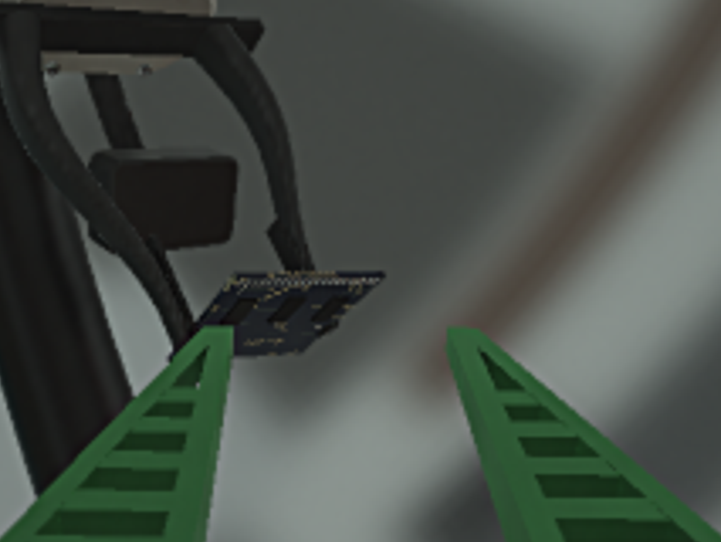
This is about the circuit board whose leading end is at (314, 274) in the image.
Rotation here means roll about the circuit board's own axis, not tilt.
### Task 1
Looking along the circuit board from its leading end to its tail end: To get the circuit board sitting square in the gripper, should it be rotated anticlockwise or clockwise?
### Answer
anticlockwise
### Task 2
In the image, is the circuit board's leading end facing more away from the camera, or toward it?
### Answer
toward
